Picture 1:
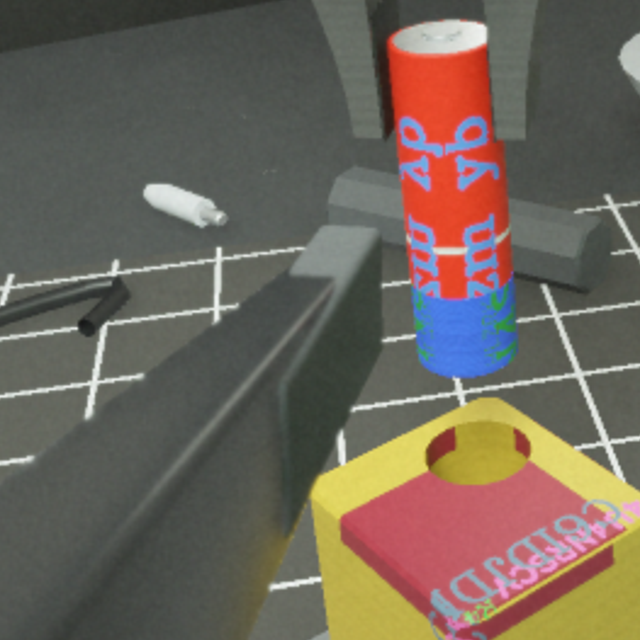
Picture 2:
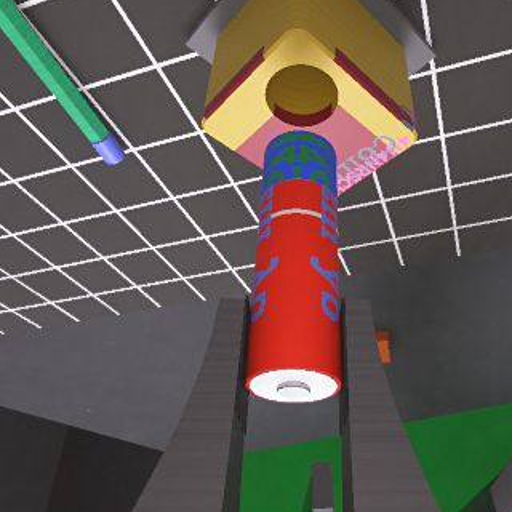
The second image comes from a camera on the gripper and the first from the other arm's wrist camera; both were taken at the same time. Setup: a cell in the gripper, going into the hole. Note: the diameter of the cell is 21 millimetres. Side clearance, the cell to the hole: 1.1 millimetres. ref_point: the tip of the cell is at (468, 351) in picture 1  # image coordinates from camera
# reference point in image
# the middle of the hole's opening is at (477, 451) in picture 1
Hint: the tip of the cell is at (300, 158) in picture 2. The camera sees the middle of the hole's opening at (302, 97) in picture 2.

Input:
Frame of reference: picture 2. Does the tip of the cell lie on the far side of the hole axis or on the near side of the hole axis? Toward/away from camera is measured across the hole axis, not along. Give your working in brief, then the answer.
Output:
Picture 2: tip at (300, 158), hole at (302, 97)
Picture 1: tip at (468, 351), hole at (477, 451)
Let g be the gap along the axis, d the offset away from picture 2's camera, and s the offset to the right in picture 2
s ≈ 0.1 mm
In picture 2 it looks 16.5 mm out along the axis: 0.61 g + 0.79 d = 16.5
In picture 1 it looks 20.5 mm out along the axis: 0.82 g - 0.56 d - 0.15 s = 20.5
Solving: g = 25.7 mm, d = 1.0 mm
=> Far side
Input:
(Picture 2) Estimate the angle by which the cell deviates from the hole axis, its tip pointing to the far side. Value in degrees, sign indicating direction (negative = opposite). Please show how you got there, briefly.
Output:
Tip at (300, 158)
50 mm back along its center line: (295, 307)
If it were straight, that would be at (296, 307)
The difference has a component of 0.0 px to the near side
At about 2.09 px/mm, that's 0.0 / 2.09 = 0.0 mm
Its rear end leans asin(0.0 / 50) = 0° that way
=> 0
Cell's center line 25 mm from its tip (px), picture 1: (459, 245)
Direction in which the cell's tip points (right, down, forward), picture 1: [0.05, 0.93, 0.36]
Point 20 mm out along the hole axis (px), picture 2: (300, 141)
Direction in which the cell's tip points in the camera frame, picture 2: [-0.01, -0.85, 0.53]
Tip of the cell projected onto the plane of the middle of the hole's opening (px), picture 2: (302, 100)
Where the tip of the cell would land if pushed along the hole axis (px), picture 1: (477, 454)
